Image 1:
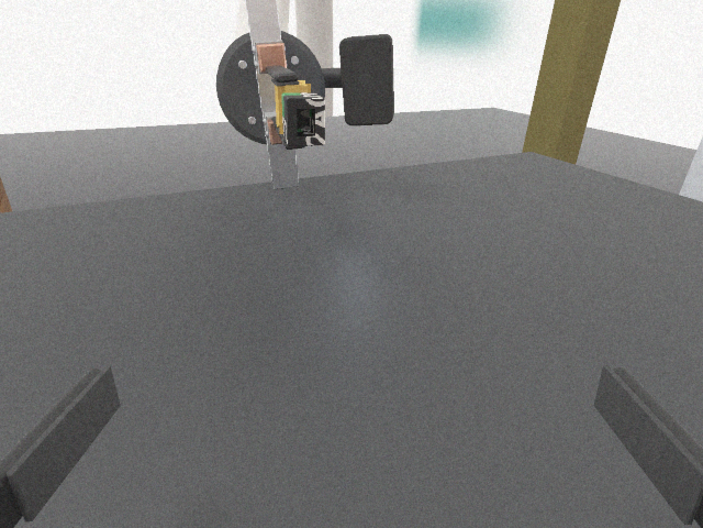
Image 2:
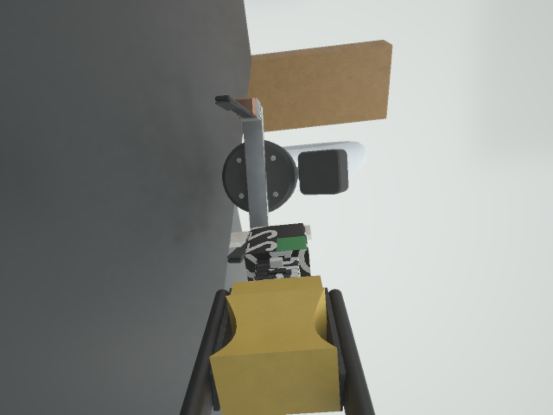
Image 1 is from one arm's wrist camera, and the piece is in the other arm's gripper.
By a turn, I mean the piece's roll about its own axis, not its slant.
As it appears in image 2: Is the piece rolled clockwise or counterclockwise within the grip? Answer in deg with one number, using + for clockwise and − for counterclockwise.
-5
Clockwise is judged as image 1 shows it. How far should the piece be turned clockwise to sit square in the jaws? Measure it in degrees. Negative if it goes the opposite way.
-5
